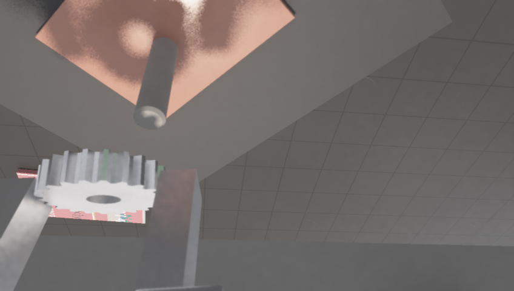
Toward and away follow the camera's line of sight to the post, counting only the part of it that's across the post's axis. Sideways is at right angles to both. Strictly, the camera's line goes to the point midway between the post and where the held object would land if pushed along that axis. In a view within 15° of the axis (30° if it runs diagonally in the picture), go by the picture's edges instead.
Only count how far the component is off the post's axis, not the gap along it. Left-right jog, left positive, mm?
-10.3 mm

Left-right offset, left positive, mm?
10.3 mm

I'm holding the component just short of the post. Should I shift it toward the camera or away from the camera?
I should shift it toward the camera.

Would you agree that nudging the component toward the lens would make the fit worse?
No

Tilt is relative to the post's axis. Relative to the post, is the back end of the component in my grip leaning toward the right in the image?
Yes

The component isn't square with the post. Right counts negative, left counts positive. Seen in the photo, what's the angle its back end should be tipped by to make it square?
9°

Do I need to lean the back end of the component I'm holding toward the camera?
Yes.
